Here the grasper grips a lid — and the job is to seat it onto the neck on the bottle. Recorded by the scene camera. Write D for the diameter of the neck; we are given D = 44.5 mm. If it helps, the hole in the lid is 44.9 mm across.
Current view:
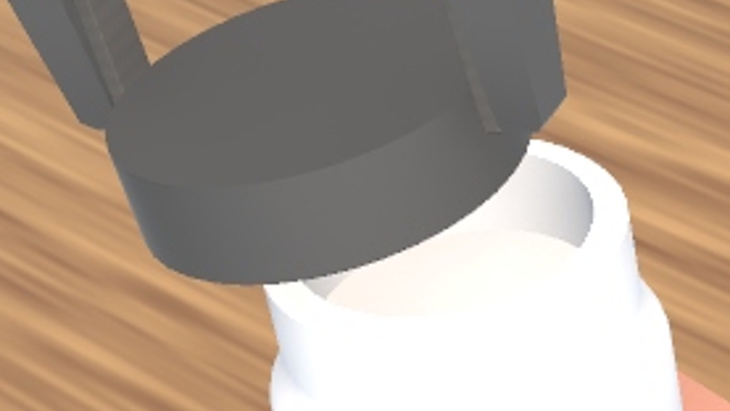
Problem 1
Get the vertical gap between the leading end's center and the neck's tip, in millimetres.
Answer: 6 mm

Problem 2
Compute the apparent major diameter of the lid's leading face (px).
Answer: 404 px

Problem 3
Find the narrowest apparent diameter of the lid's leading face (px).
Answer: 181 px

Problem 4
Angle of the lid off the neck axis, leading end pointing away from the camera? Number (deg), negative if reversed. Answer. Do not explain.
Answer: -3.6

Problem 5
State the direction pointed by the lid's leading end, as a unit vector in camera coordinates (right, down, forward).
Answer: [0.19, 0.82, 0.54]

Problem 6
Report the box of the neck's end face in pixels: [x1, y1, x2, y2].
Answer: [266, 135, 619, 332]

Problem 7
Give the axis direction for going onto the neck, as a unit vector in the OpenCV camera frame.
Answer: [0.07, 0.81, 0.58]

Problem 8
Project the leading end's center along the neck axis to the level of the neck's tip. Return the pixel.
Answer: (347, 213)

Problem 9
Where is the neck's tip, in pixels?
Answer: (443, 229)

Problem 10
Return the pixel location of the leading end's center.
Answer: (338, 174)

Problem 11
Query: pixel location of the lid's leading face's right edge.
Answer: (530, 117)

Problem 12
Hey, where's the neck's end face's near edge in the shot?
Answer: (467, 325)

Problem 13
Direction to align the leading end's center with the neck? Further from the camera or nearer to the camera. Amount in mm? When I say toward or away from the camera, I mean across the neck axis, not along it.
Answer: nearer, 8 mm

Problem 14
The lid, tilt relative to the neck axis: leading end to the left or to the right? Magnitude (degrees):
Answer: right, 5.8°

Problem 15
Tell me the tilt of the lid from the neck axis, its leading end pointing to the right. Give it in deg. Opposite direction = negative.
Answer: 5.8

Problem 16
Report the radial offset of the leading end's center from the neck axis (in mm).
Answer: 13 mm

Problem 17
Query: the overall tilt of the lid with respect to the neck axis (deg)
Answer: 6.8°
